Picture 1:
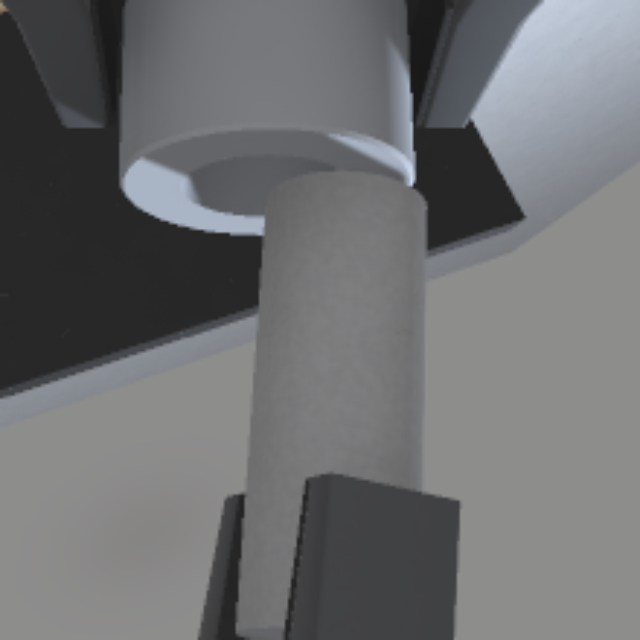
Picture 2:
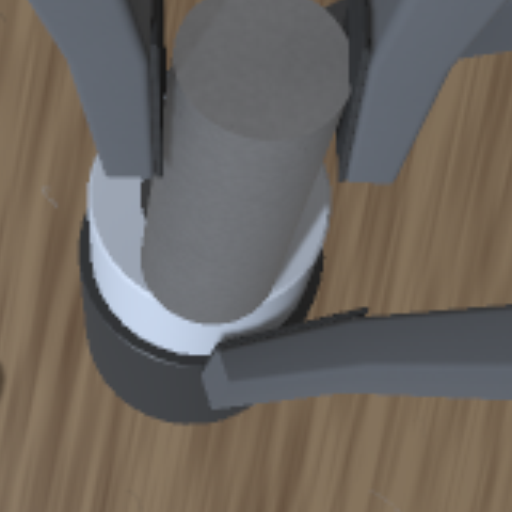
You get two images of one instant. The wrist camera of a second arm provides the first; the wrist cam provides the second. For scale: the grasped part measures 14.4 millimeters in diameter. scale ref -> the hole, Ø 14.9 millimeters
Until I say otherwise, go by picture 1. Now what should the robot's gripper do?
Swing the grasped part's tail end 4° to the right and 5° further from the camera, pivoting on its leading end. Move the grasped part 7 mm to the left and 3 mm nearer to the camera. Then push it straight in.
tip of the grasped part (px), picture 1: [345, 207]
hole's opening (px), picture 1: [265, 187]
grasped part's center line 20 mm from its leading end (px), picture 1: [336, 423]
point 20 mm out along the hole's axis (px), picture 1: [268, 411]
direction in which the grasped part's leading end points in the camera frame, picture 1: [0.08, -0.92, 0.38]
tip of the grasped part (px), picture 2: [209, 260]
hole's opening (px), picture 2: [210, 195]
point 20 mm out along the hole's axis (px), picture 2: [223, 113]
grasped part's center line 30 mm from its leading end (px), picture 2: [250, 110]
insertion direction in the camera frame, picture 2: [-0.05, 0.29, 0.96]
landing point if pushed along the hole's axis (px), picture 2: [208, 263]
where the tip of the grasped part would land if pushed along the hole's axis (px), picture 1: [345, 197]
